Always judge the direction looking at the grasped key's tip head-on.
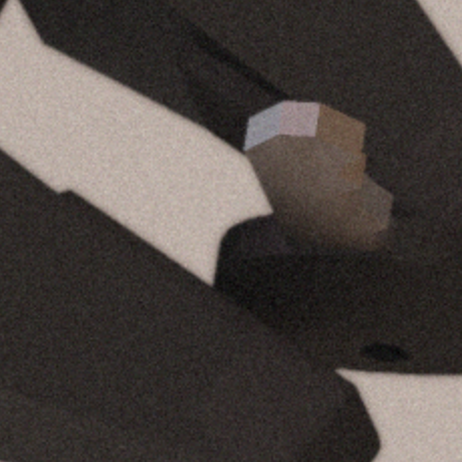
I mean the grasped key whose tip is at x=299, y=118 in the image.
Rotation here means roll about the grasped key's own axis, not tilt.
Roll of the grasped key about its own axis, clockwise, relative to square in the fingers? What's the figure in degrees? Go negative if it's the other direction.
-31
